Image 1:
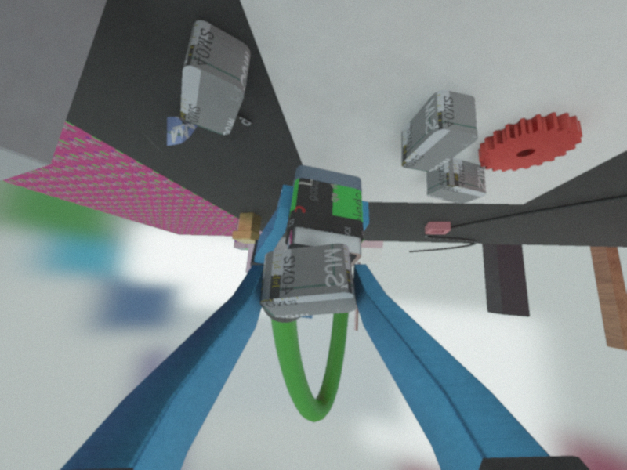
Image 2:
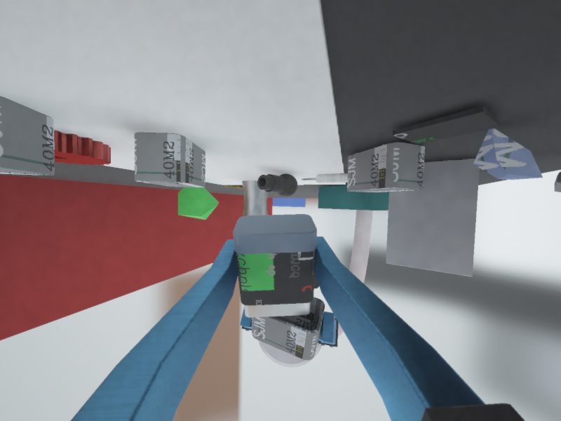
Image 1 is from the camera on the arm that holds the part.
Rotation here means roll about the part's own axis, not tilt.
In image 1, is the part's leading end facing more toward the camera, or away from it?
Away
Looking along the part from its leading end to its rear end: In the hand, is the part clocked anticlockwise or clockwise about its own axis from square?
Clockwise
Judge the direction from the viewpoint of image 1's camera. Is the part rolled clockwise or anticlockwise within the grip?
Anticlockwise
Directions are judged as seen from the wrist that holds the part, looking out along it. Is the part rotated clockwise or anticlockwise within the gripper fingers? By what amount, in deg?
Anticlockwise, 12 degrees
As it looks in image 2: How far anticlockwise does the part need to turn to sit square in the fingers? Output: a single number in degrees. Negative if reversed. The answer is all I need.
12
